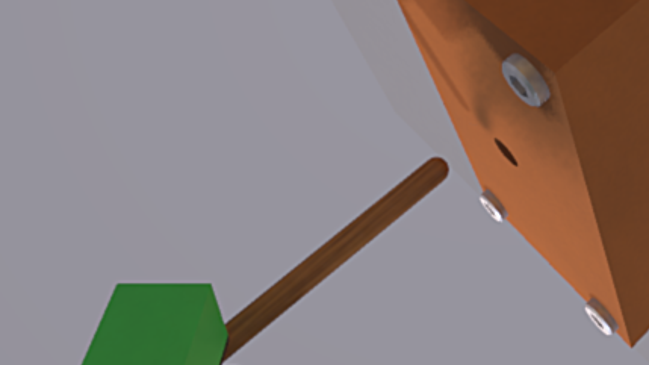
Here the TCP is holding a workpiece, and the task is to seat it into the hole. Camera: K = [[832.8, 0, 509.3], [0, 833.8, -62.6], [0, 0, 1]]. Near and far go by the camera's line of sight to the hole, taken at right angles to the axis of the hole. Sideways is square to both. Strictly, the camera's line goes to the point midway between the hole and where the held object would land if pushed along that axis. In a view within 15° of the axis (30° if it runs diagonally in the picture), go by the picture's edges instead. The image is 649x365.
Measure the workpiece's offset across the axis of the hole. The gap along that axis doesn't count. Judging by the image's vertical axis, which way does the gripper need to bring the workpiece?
Down
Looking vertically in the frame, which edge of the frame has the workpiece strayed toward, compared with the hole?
The top edge
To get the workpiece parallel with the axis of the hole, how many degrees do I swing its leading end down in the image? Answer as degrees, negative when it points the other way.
-1
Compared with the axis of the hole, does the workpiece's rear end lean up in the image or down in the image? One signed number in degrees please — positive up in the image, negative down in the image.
+1
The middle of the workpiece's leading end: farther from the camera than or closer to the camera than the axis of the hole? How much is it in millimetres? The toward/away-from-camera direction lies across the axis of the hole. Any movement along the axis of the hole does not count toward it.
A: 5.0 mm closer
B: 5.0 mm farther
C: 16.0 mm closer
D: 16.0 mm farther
B
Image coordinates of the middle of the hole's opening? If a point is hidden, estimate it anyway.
(505, 152)
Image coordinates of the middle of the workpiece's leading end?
(446, 161)
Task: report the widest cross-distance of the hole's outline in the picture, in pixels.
36
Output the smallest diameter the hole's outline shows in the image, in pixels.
7
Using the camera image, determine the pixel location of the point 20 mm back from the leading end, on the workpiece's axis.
(342, 246)
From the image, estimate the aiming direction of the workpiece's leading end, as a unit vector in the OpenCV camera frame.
[0.76, -0.55, 0.35]
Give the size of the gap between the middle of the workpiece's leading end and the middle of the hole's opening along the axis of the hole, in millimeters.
7.4
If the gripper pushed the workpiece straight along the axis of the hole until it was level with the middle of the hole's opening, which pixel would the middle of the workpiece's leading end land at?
(481, 132)
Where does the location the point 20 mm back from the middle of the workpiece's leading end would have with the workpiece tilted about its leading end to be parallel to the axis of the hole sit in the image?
(343, 248)
